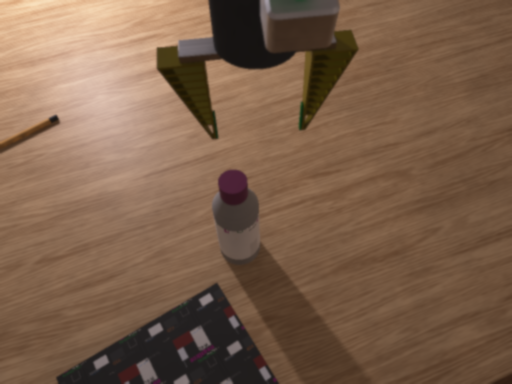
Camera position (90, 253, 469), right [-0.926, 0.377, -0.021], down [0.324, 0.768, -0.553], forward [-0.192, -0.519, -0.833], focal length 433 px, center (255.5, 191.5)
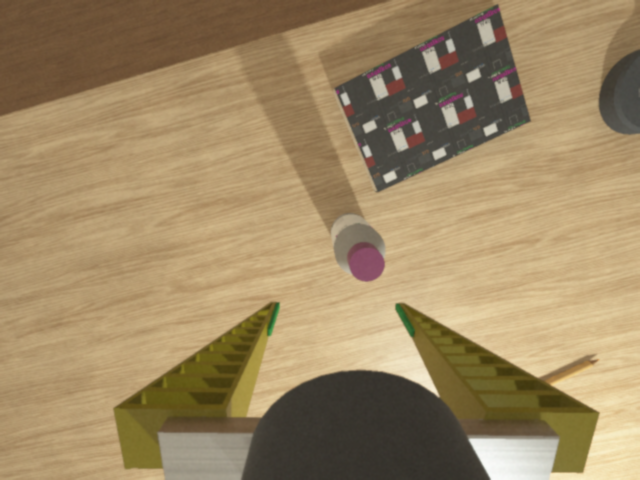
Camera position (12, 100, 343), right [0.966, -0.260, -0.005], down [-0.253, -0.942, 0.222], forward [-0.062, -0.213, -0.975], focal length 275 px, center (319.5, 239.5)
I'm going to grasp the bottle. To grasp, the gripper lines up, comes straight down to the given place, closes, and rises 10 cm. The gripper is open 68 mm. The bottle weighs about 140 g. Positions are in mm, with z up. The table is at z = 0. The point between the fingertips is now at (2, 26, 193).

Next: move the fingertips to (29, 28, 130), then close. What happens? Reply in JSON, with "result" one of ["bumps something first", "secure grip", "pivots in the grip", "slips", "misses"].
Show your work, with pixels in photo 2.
Open fingertips: (323, 259) and (407, 259)
Their height above the table: 130 mm
Way in: clear.
The fingers overlap it by 6 mm from their tips.
Width at the pads: 27 mm
Once gripped, the pads press on it head-on.
Weight: about 140 g
Center of mass: (355, 242), 3 mm horizontally from the middle of where it's gripped
The pads can hold that.
Answer: {"result": "secure grip"}

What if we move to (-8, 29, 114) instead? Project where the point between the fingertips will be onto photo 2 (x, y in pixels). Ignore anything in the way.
(320, 264)

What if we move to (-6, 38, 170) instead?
(319, 277)

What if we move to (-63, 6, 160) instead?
(256, 330)

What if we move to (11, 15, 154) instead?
(350, 291)

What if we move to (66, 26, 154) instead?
(421, 259)

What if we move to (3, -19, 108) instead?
(345, 307)

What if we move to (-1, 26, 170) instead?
(332, 291)

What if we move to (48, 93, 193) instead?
(391, 172)
